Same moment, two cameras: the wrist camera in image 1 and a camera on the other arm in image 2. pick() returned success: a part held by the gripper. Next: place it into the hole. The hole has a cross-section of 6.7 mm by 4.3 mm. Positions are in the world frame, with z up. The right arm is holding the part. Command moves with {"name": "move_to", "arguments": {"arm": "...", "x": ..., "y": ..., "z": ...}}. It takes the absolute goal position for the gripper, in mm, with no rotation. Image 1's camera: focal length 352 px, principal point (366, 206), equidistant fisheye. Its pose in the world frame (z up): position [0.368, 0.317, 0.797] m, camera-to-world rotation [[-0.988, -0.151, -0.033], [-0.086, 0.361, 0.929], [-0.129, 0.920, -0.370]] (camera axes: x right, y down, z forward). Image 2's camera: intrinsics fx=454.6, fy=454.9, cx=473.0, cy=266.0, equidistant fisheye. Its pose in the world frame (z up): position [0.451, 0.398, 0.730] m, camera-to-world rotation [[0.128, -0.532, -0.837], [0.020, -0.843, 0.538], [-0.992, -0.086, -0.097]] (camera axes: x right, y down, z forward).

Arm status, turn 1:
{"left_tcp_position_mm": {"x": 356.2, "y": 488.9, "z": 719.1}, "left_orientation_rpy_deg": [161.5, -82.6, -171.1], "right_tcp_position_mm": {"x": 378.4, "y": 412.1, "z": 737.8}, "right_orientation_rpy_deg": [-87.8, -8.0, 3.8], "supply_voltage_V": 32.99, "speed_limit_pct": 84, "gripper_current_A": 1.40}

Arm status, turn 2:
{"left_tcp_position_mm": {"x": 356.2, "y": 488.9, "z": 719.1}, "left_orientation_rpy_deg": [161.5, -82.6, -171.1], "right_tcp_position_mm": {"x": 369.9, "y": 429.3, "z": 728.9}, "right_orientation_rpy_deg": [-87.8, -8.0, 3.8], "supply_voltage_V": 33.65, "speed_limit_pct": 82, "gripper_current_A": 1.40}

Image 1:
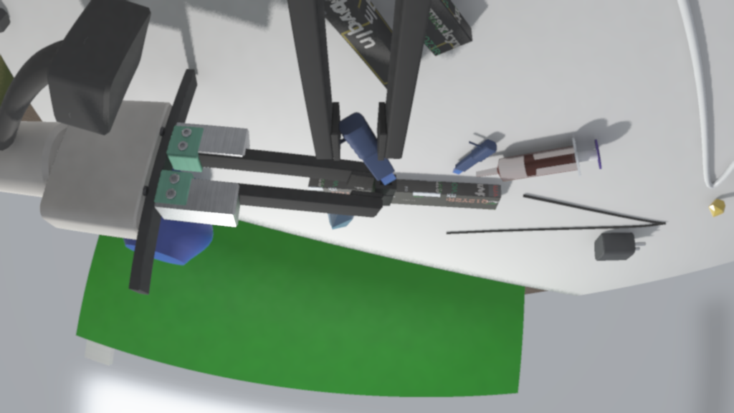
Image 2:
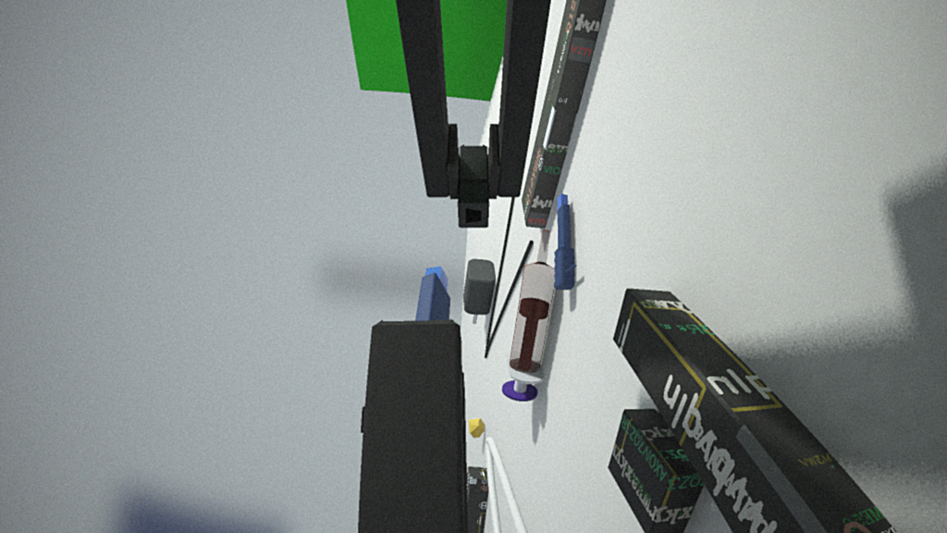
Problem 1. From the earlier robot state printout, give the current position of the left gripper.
{"x": 356.2, "y": 488.9, "z": 719.1}
